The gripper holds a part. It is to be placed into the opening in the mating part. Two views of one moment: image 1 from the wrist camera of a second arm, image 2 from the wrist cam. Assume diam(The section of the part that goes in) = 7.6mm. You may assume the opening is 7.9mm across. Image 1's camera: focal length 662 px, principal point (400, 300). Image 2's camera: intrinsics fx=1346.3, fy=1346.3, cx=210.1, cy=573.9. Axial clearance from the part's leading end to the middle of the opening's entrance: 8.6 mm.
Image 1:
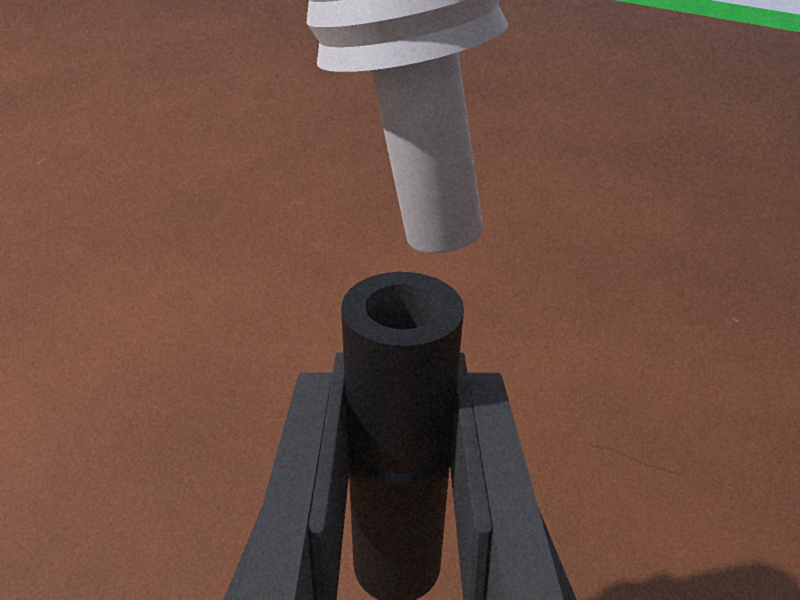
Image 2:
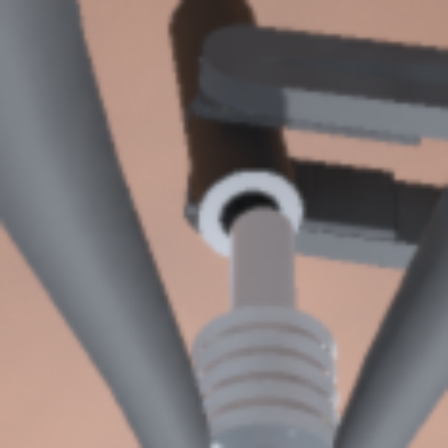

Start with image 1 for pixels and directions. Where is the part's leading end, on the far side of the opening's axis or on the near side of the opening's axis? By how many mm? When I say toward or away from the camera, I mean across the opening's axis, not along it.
0.3 mm to the far side

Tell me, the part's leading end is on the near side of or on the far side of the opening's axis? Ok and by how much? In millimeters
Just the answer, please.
0.3 mm to the far side

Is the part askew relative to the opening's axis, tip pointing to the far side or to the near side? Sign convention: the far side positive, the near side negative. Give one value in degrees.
-4

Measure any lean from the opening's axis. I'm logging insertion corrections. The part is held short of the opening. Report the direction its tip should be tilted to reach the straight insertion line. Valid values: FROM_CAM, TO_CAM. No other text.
FROM_CAM
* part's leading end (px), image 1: (445, 235)
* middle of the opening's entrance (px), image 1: (402, 305)
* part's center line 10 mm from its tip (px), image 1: (427, 137)
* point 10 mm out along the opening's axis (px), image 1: (404, 223)
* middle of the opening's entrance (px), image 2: (250, 217)
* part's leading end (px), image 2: (262, 230)
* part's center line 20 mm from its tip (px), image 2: (263, 365)
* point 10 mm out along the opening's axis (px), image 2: (260, 265)
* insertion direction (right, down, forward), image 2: [-0.10, -0.76, 0.64]
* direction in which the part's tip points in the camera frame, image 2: [0.01, -0.87, 0.49]
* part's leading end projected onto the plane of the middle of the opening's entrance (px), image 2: (253, 188)
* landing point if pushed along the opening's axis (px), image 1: (440, 305)

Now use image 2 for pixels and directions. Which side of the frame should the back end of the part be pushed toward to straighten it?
Right

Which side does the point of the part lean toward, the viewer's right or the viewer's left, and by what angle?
The viewer's right, 8°
